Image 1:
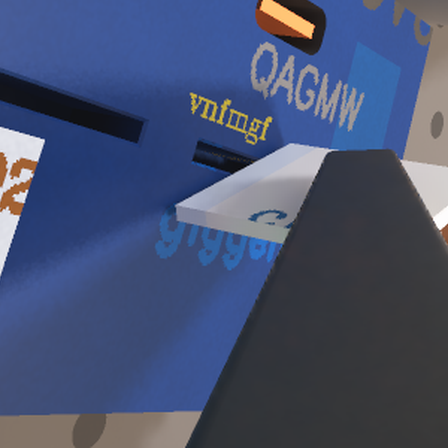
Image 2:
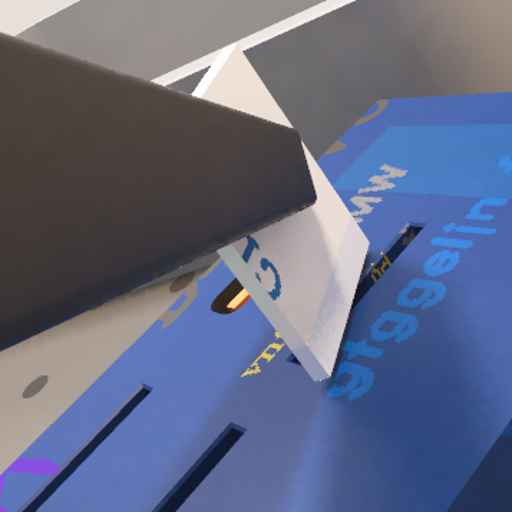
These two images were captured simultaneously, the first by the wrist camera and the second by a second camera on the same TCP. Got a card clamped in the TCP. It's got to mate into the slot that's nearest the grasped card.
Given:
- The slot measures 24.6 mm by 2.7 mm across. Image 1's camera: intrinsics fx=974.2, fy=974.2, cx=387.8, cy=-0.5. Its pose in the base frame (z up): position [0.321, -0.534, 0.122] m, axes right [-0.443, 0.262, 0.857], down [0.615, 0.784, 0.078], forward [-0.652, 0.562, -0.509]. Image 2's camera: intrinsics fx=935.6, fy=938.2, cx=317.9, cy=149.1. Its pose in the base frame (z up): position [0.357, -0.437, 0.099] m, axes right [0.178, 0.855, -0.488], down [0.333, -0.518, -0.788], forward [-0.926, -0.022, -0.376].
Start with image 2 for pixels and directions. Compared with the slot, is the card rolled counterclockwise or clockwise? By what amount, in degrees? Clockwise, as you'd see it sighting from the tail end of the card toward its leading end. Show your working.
Across its leading end, its midline runs from [337, 309] to [352, 305]
Matched to the slot, that would run from [339, 306] to [350, 308]
So it's rolled about 31° counterclockwise
Answer: Counterclockwise, 31°
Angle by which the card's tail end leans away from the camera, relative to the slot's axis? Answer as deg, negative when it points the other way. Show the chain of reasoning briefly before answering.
If it were straight, the card would be seen about 59° from end-on
It's seen about 60° from end-on
Its tail end leans 60 - 59 = 1° away from the camera, so its leading end points towards the camera
Answer: +1
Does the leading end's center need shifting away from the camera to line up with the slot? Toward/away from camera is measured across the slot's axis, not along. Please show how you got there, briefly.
Image 2: leading end at [345, 307], slot at [359, 289]
Image 1: leading end at [237, 178], slot at [251, 169]
Let g be the gap along the axis, d the offset away from image 2's camera, and s the offset to the right in image 2
s ≈ -2.6 mm
In image 2 it looks -0.9 mm out along the axis: 0.86 g + 0.51 d + 0.01 s = -0.9
In image 1 it looks 1.7 mm across the axis (down is positive): -0.85 d + 0.52 s = 1.7
Solving: g = 1.1 mm, d = -3.6 mm
Answer: Yes
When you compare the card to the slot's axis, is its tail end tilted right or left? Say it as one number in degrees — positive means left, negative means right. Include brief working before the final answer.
Leading end at [345, 307]
30 mm back along its center line: [205, 109]
If it were straight, that would be at [213, 106]
The difference has a component of 8.0 px left
At about 9.25 px/mm, that's 8.0 / 9.25 = 0.9 mm
Its tail end leans asin(0.9 / 30) = 2° that way, so its leading end points right
Answer: +2
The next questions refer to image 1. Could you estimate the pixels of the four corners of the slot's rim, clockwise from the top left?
[199, 140], [301, 175], [296, 193], [193, 161]
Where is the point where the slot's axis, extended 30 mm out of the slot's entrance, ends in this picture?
[441, 209]
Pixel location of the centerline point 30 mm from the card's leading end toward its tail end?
[431, 214]
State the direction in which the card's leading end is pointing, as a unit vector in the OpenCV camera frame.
[-0.85, -0.05, 0.52]
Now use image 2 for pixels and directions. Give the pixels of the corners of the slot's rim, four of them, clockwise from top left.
[409, 223], [423, 225], [302, 363], [289, 359]
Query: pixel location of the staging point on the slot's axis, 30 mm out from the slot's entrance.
[233, 93]
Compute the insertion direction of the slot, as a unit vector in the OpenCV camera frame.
[0.49, 0.79, 0.38]
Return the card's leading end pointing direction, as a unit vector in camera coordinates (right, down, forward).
[0.52, 0.78, 0.36]
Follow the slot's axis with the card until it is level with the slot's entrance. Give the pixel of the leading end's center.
[349, 313]
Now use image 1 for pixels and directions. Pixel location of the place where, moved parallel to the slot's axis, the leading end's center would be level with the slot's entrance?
[230, 177]
